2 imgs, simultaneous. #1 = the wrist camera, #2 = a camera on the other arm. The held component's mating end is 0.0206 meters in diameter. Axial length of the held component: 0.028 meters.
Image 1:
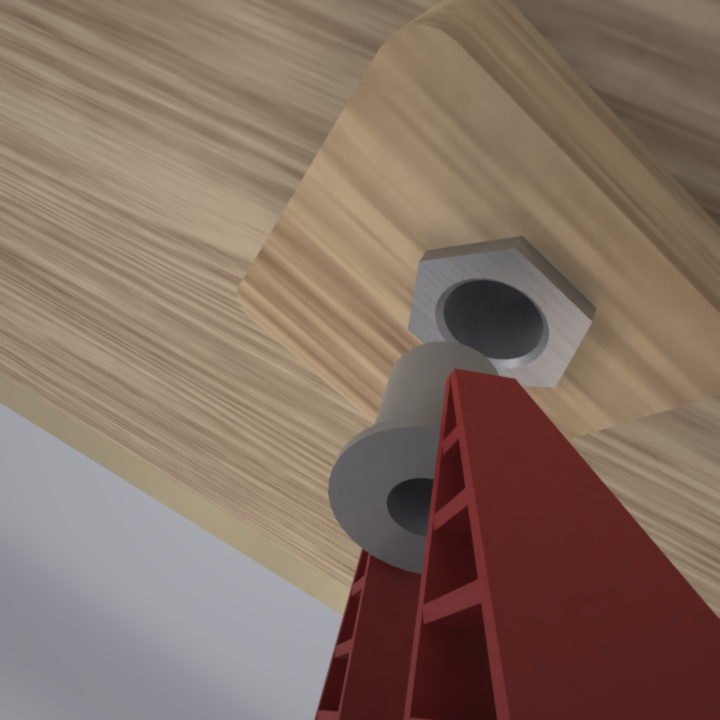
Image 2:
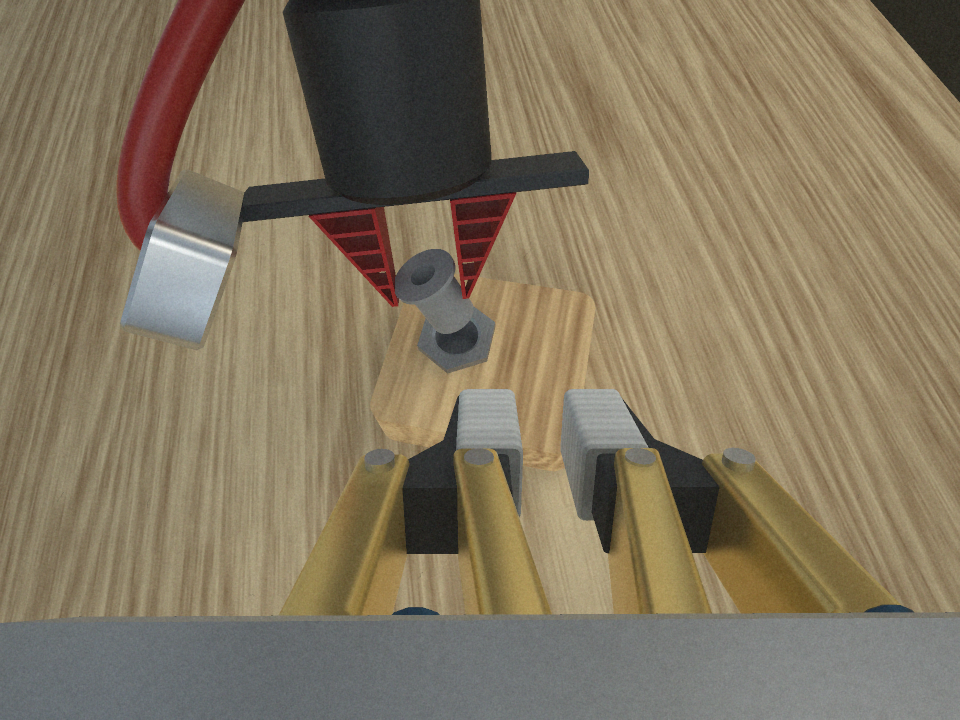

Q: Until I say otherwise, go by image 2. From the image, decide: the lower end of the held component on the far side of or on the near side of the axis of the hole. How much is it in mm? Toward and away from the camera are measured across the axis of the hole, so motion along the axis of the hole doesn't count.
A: Near side, 2.3 mm

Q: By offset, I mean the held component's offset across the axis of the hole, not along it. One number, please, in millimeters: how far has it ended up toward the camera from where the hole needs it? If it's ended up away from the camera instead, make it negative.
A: +2.3 mm

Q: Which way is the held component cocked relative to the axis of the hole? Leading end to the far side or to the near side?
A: Near side

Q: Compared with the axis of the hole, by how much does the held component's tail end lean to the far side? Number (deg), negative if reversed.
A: 10

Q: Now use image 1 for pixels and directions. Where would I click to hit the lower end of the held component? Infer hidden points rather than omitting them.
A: (444, 390)

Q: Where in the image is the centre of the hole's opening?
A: (489, 326)

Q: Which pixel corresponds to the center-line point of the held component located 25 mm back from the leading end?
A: (430, 491)

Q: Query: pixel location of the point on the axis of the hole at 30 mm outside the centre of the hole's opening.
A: (436, 436)

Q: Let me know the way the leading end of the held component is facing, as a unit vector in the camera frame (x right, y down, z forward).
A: [0.22, -0.50, 0.84]

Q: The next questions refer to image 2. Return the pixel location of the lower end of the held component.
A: (452, 314)

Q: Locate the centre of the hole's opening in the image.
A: (456, 333)

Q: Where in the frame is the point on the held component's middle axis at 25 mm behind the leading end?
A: (426, 279)

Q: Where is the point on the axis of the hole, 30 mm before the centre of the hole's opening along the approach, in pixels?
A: (450, 298)

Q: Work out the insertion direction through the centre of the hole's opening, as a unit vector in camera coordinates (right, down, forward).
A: [0.05, 0.47, 0.88]

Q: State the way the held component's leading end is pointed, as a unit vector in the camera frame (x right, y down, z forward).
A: [0.40, 0.53, 0.75]

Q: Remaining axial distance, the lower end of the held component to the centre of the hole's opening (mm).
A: 20.6 mm

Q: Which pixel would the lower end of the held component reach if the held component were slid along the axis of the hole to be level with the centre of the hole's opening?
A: (456, 337)

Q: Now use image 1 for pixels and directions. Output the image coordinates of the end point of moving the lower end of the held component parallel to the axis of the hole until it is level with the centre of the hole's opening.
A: (479, 320)
